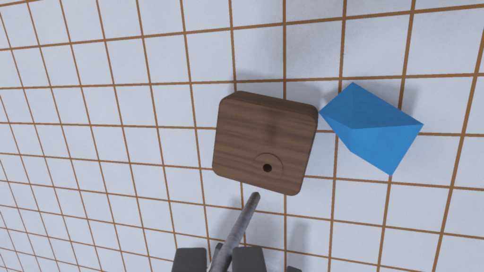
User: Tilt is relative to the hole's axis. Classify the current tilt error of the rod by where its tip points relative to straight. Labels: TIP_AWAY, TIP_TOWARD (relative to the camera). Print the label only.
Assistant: TIP_AWAY
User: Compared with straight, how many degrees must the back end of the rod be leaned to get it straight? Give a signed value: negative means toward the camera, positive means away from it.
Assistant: +5°
